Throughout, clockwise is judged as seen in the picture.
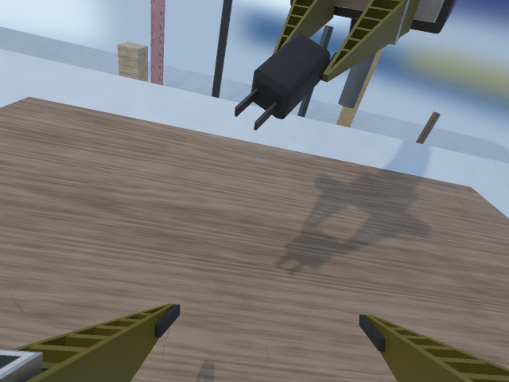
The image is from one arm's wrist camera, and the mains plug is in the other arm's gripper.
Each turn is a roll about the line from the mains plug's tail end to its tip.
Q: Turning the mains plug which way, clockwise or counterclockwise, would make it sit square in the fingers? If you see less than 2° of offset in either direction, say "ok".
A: counterclockwise
